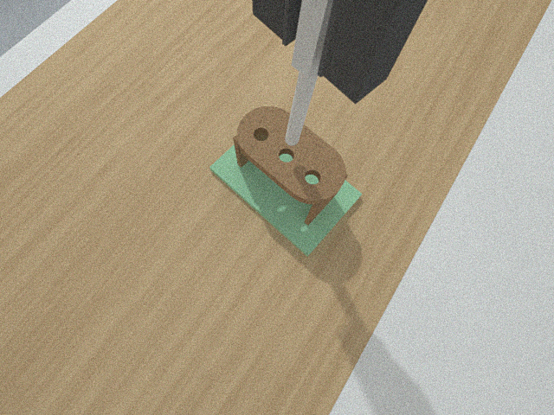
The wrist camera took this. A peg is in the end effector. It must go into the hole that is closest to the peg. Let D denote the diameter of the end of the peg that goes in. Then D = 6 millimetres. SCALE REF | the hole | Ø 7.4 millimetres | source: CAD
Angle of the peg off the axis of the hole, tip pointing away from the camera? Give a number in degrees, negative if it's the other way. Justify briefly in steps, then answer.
If it were straight, the peg would be seen about 30° from end-on
It's seen about 29° from end-on
Its tail end leans 30 - 29 = 1° toward the camera, so its tip points away from the camera
=> 1
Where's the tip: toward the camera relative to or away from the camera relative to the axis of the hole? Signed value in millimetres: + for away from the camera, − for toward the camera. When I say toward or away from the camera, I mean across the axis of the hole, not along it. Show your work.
Tip at (291, 139), hole at (286, 155)
Gap along the axis ≈ 12.2 mm
Pushed straight in, it lands at (289, 152)
Its miss has a component of 3.3 px away from the camera
Scale that way ≈ 1.88 px/mm
Offset = 3.3 / 1.88 = 1.8 mm
=> 1.8
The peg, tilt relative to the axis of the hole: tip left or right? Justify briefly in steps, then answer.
Tip at (291, 139)
50 mm back along its center line: (312, 57)
If it were straight, that would be at (306, 52)
The difference has a component of 6.4 px right
At about 3.45 px/mm, that's 6.4 / 3.45 = 1.9 mm
Its tail end leans asin(1.9 / 50) = 2° that way, so its tip points left
=> Left
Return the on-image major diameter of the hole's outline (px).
16 px
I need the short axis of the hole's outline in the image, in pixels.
14 px
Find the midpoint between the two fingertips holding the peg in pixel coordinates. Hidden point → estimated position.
(316, 49)
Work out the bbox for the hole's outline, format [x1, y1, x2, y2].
[278, 148, 294, 162]
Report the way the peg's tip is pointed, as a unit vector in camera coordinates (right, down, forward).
[-0.07, 0.29, 0.95]
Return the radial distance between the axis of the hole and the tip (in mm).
2.2 mm
